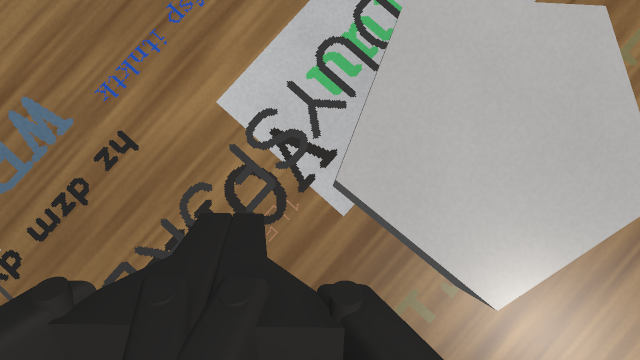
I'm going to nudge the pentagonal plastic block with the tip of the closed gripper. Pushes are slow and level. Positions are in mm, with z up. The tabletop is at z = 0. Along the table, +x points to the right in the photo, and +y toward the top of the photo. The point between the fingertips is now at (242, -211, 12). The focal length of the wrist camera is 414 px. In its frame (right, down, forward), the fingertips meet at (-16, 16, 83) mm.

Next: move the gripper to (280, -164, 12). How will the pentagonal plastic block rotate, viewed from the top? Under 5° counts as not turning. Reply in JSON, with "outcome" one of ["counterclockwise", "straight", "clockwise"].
{"outcome": "clockwise"}

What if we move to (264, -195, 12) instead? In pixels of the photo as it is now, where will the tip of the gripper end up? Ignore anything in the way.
(347, 180)

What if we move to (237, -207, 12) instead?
(211, 238)

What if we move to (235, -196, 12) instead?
(202, 183)
